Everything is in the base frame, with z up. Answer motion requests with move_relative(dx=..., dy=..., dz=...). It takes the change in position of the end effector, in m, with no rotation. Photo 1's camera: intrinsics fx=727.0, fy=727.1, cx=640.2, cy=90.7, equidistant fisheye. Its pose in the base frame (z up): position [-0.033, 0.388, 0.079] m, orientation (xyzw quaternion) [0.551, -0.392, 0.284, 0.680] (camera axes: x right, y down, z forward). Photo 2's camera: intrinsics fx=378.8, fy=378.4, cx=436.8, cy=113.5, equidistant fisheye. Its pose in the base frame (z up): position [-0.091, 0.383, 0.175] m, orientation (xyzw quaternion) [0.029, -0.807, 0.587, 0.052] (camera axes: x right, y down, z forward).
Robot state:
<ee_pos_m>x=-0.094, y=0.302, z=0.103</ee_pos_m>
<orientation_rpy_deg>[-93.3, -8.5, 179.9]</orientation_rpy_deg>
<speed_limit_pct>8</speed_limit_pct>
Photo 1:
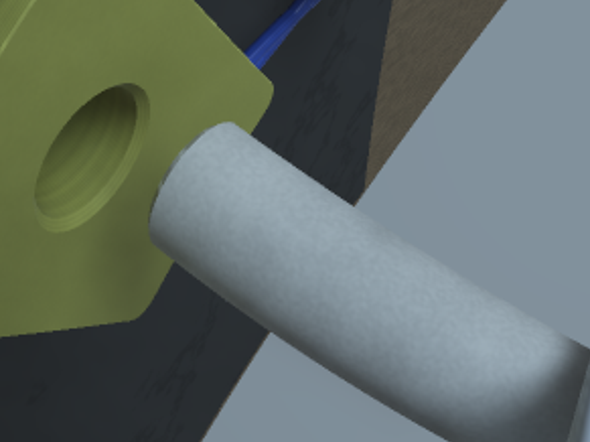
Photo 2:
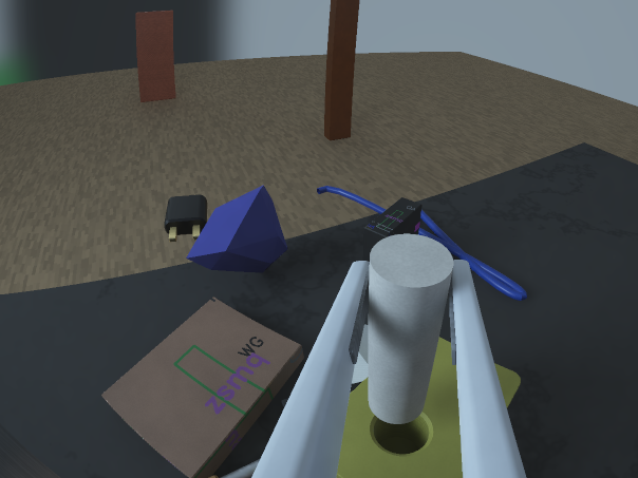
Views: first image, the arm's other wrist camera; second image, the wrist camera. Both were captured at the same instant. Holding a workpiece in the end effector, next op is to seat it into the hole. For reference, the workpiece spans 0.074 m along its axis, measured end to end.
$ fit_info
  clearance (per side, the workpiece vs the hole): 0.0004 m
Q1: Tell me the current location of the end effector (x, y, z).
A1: x=-0.094, y=0.302, z=0.103
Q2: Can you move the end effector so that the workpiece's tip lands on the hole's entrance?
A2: move_relative(dx=-0.003, dy=0.006, dz=-0.013)
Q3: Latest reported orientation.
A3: [-93.3, -8.5, 179.9]
